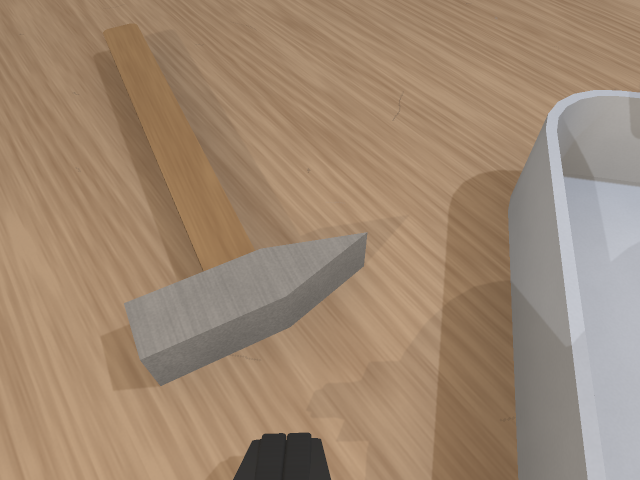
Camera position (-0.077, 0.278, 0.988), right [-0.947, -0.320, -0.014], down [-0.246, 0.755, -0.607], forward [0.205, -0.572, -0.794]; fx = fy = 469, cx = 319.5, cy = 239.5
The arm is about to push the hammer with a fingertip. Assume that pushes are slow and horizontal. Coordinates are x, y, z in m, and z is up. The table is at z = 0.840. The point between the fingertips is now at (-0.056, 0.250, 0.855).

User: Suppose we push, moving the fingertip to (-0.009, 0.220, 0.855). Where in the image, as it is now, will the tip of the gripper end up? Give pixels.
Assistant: (186, 302)

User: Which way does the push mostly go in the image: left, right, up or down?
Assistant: up

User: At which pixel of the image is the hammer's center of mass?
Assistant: (227, 275)

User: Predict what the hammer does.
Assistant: It slides, and turns clockwise by about 25° (seen from above).

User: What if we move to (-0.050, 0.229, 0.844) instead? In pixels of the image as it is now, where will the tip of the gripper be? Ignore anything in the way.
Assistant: (294, 379)
